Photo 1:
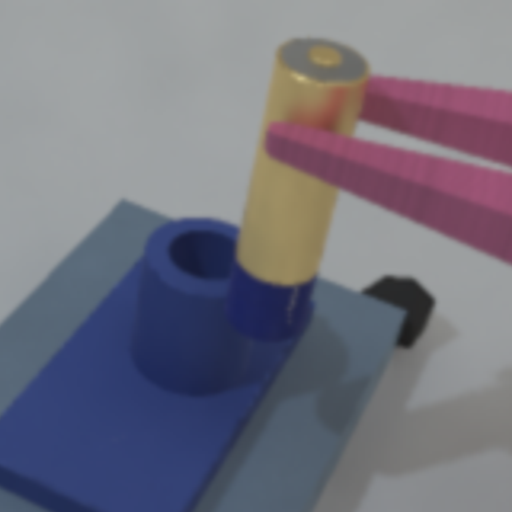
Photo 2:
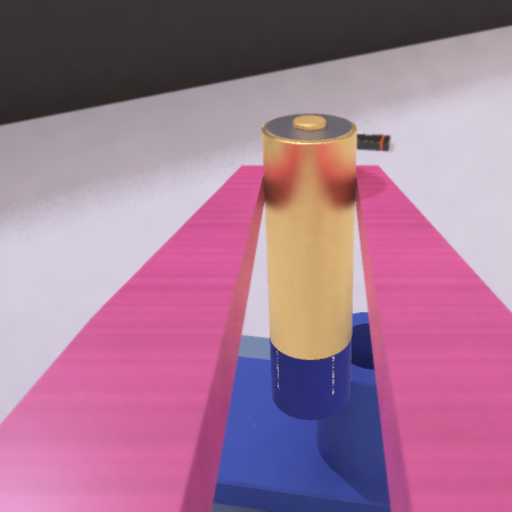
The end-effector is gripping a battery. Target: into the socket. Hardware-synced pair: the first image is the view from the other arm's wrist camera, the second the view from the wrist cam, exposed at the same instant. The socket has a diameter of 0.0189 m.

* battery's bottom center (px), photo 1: [264, 315]
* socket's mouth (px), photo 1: [207, 254]
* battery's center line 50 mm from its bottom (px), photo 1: [308, 126]
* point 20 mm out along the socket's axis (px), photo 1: [220, 185]
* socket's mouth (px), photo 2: [374, 345]
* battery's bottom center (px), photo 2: [311, 392]
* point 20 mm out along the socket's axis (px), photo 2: [376, 279]
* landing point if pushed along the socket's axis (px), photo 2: [311, 393]
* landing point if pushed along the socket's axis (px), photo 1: [264, 317]
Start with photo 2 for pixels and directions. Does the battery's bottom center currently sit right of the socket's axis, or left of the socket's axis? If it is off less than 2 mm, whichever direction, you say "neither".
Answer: left
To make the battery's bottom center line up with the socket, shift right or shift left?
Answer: right
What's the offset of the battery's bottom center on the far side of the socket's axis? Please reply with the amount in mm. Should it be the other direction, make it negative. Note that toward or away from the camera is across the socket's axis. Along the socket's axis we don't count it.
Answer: -18
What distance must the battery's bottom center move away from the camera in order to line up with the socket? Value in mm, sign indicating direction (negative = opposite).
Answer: +18
